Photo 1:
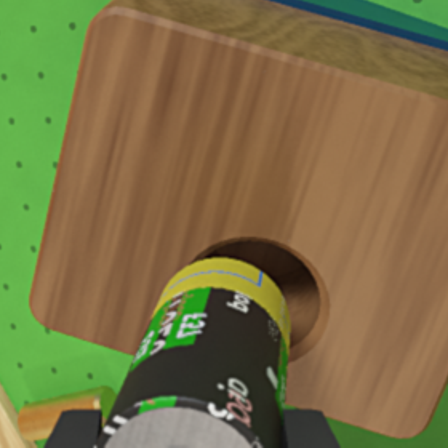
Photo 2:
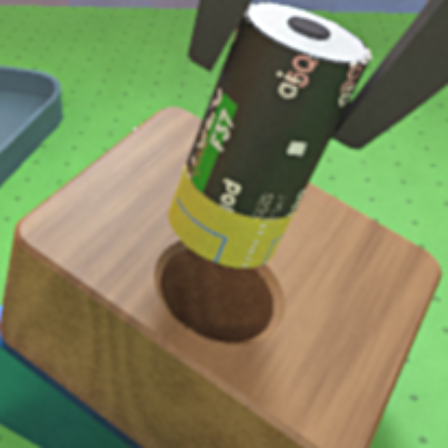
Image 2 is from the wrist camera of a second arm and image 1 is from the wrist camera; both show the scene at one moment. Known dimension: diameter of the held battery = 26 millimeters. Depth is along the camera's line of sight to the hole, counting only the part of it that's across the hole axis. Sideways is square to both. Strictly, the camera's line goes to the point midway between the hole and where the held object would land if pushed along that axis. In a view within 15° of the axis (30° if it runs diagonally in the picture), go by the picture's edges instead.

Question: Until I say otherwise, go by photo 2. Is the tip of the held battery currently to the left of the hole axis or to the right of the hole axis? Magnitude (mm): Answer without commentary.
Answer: 5.2 mm left
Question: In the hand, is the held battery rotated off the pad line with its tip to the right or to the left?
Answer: Right
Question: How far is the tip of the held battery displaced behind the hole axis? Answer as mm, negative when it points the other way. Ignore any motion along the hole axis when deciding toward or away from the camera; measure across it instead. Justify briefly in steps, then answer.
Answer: Photo 2: tip at (221, 229), hole at (219, 287)
Photo 1: tip at (223, 321), hole at (253, 304)
Let g be the gap along the axis, d the offset away from photo 2's camera, and s the offset to the right in photo 2
s ≈ -5.2 mm
In photo 2 it looks 11.8 mm out along the axis: 0.69 g + 0.73 d + 0.02 s = 11.8
In photo 1 it looks 4.1 mm out along the axis: 0.56 g - 0.83 d - 0.02 s = 4.1
Solving: g = 13.0 mm, d = 4.0 mm
So: +4.0
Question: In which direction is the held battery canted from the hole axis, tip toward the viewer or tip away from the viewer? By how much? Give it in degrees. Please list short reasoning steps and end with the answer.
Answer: Tip at (221, 229)
50 mm back along its center line: (307, 31)
If it were straight, that would be at (303, 47)
The difference has a component of 19.5 px away from the viewer
At about 2.45 px/mm, that's 19.5 / 2.45 = 8.0 mm
Its rear end leans asin(8.0 / 50) = 9° that way, so its tip points toward the viewer
So: 9° toward
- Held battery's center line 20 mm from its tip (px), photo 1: (210, 374)
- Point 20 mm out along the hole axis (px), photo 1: (244, 365)
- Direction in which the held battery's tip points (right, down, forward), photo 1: [0.15, -0.14, 0.98]
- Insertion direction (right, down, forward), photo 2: [-0.22, 0.73, 0.65]
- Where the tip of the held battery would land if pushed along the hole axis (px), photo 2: (205, 266)
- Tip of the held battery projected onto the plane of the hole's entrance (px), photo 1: (230, 284)
